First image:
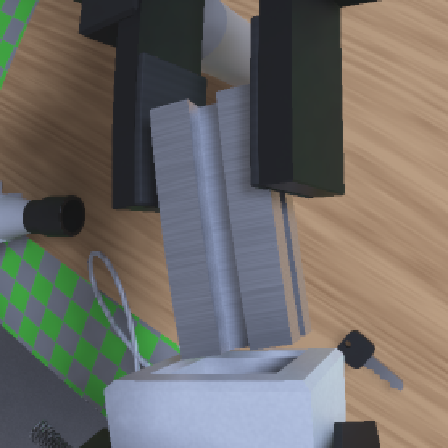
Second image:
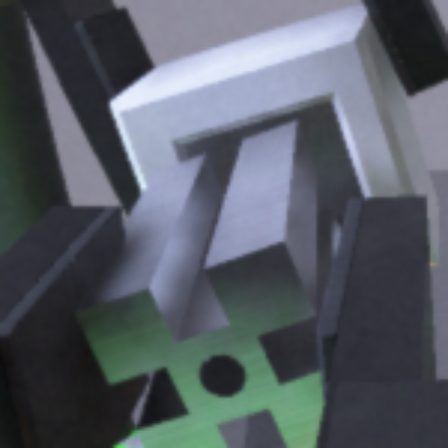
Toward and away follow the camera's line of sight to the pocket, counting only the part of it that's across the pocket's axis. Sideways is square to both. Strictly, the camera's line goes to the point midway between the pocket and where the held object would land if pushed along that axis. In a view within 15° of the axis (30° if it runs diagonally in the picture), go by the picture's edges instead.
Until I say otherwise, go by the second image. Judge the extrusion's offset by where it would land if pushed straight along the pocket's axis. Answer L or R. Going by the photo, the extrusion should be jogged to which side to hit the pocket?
R
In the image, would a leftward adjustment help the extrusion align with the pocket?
No
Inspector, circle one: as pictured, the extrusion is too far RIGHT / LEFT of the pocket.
Left
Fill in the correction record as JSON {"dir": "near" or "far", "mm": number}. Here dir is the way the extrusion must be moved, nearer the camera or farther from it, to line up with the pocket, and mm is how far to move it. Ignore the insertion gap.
{"dir": "near", "mm": 2.9}
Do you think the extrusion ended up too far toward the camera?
No
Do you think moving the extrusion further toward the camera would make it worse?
No
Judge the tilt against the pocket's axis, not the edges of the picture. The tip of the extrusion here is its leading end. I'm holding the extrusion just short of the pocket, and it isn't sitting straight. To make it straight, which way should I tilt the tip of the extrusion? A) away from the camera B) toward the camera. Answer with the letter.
B
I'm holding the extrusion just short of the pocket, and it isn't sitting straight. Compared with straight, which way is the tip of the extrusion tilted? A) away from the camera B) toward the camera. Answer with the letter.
A
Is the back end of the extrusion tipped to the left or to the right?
right
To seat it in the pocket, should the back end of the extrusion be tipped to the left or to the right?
left
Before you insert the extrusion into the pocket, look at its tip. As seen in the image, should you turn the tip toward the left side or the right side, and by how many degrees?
The right side, 5.0 degrees
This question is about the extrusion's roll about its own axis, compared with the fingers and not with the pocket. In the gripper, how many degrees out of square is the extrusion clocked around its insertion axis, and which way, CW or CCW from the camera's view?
16.5° CCW
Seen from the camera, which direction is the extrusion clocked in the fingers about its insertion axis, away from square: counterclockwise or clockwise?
counterclockwise
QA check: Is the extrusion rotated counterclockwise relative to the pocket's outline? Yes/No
Yes
